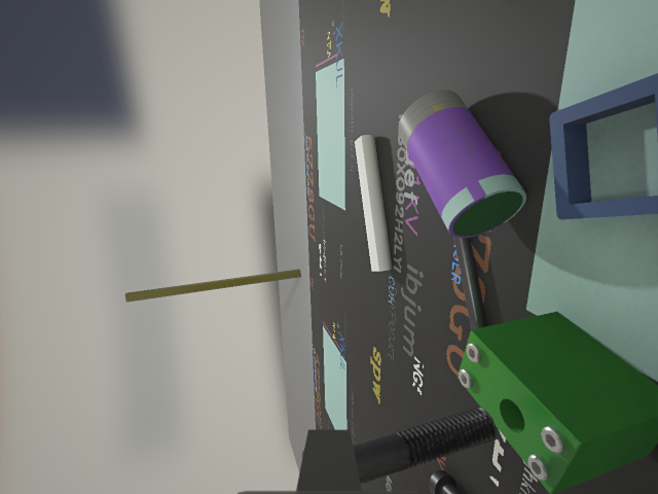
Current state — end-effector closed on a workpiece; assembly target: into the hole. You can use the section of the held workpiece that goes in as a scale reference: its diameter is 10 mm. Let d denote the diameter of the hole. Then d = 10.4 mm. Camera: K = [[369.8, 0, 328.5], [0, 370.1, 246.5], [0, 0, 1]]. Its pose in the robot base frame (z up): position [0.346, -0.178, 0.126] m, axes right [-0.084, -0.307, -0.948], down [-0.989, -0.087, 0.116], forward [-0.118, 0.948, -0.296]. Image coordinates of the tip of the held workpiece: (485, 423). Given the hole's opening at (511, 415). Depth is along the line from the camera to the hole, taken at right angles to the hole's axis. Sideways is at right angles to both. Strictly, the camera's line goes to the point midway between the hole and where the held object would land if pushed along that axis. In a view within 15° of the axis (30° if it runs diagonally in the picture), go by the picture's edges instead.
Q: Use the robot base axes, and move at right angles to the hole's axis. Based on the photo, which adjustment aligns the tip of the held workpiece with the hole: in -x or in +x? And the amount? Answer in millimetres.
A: +x, 0.1 mm

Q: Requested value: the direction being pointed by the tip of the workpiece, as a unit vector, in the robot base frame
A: [0.00, 0.00, -1.00]

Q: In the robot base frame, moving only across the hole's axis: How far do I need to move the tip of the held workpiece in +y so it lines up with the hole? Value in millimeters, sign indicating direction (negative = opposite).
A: 0.0

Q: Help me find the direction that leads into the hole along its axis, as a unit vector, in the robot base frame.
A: [0.00, 0.00, -1.00]
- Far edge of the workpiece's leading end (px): (478, 426)
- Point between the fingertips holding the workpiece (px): (328, 456)
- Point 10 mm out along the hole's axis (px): (486, 423)
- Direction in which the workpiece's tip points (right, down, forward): [0.95, -0.12, 0.30]
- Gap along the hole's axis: 10.0 mm
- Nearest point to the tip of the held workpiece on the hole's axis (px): (485, 423)
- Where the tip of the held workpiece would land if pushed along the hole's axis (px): (511, 415)
